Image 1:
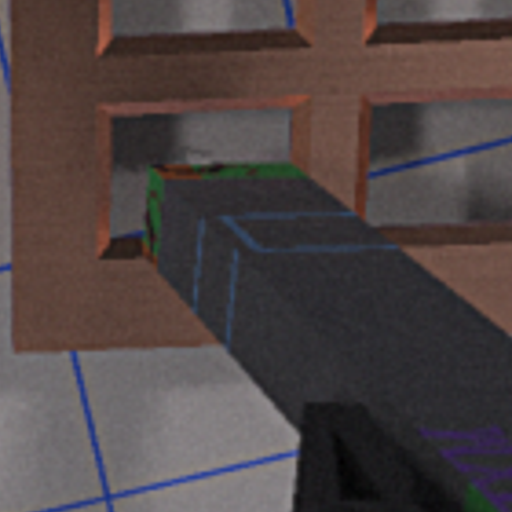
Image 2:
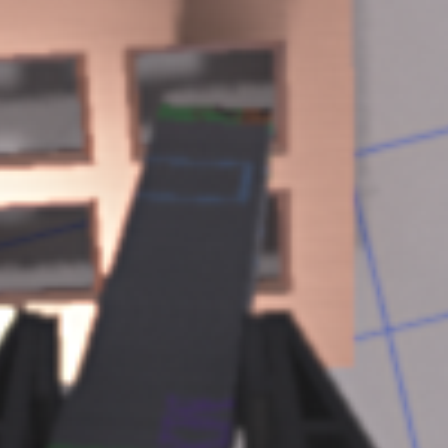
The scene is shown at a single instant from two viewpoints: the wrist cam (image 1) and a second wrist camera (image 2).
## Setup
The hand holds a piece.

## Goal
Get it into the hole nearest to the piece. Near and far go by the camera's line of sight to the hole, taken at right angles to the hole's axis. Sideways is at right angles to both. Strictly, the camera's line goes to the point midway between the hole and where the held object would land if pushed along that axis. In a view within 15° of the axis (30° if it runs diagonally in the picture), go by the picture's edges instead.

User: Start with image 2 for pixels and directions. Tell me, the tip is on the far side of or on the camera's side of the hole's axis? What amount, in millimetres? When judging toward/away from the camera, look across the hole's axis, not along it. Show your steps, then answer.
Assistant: Image 2: tip at (216,138), hole at (207,102)
Image 1: tip at (216,207), hole at (202,178)
Let g be the gap along the axis, d the offset away from image 2's camera, and s the offset to the right in image 2
s ≈ 0.7 mm
In image 2 it looks 4.8 mm out along the axis: 0.35 g + 0.94 d = 4.8
In image 1 it looks 3.1 mm out along the axis: 0.3 g - 0.84 d - 0.45 s = 3.1
Solving: g = 12.6 mm, d = 0.4 mm
Answer: 0.4 mm to the far side
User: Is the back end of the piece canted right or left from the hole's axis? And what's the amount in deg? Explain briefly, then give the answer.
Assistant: Tip at (216,138)
50 mm back along its center line: (175,325)
If it were straight, that would be at (235,326)
The difference has a component of 59.8 px left
At about 10.11 px/mm, that's 59.8 / 10.11 = 5.9 mm
Its back end leans asin(5.9 / 50) = 7° that way, so its tip points right
Answer: 7° left
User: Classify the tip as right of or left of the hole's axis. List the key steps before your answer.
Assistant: Tip at (216,138), hole at (207,102)
Gap along the axis ≈ 12.5 mm
Pushed straight in, it lands at (212,104)
Its miss has a component of 5.0 px right
Scale that way ≈ 7.32 px/mm
Offset = 5.0 / 7.32 = 0.7 mm
Answer: right
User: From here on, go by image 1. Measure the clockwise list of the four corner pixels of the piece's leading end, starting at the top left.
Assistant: (148,164), (290,161), (281,250), (142,253)
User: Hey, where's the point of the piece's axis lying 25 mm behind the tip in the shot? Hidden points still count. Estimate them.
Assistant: (296,284)
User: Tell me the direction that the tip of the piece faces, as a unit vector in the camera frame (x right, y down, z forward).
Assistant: [-0.09, -0.37, 0.92]
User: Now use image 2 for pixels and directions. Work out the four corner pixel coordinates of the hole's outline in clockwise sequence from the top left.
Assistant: (135,58), (275,51), (277,145), (141,152)
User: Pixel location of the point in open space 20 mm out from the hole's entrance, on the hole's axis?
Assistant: (212,158)
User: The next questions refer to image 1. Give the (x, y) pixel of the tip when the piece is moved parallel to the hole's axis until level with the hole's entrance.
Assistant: (196,175)
